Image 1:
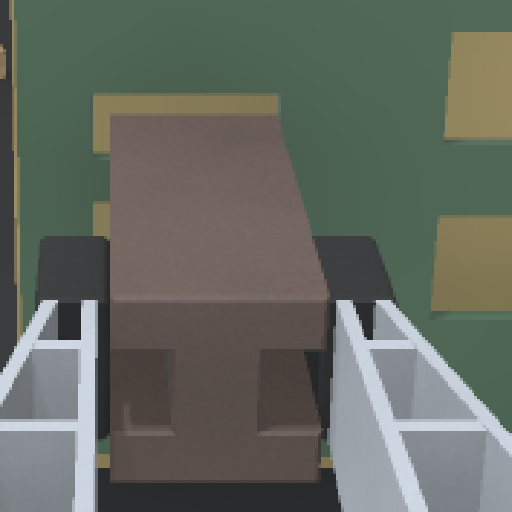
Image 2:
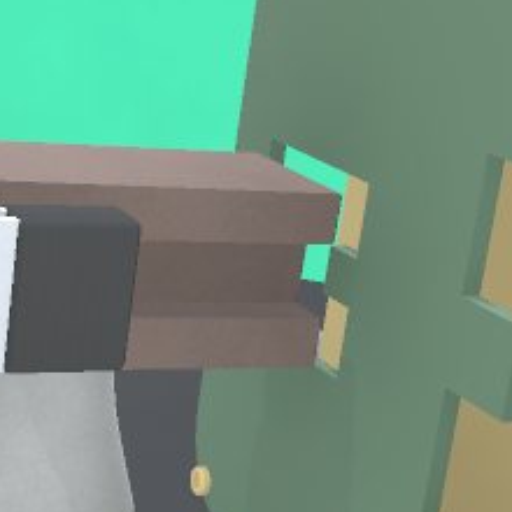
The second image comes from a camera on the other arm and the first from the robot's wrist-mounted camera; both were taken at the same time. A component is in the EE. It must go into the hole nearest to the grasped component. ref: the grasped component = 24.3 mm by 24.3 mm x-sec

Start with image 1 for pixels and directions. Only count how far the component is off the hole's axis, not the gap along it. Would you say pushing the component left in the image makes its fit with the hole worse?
No
